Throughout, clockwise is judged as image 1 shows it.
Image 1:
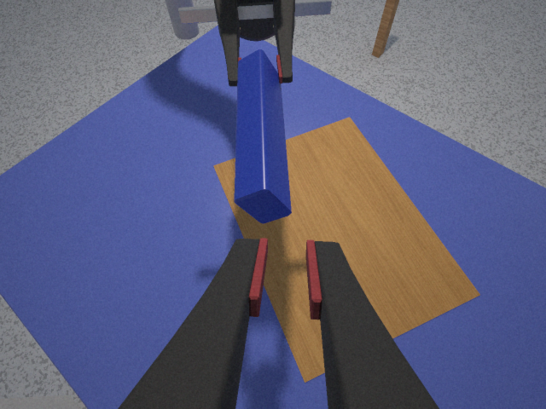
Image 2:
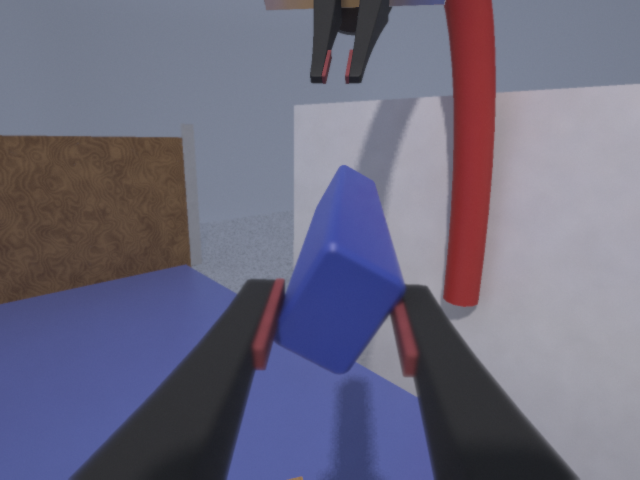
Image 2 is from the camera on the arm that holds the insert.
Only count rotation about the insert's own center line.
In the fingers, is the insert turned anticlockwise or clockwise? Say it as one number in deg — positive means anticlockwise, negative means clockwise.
28
